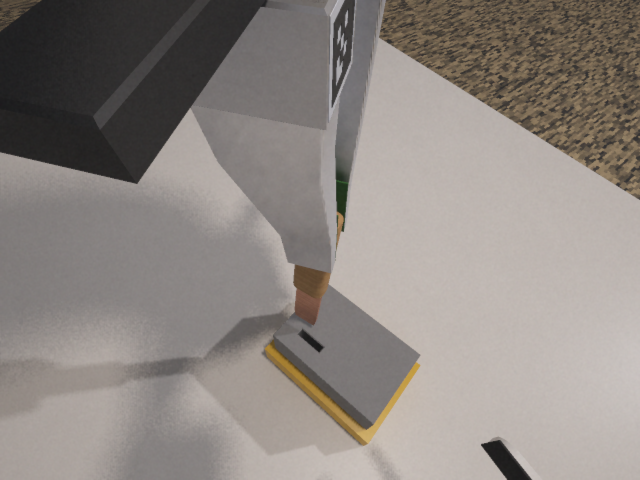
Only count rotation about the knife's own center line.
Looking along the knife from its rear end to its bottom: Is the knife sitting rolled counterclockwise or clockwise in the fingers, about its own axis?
clockwise

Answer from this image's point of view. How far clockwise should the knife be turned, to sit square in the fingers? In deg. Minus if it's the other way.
-16

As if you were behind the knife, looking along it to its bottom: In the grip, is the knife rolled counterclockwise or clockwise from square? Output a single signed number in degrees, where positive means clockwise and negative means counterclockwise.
16

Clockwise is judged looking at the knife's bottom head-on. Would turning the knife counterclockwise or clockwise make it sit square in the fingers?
clockwise
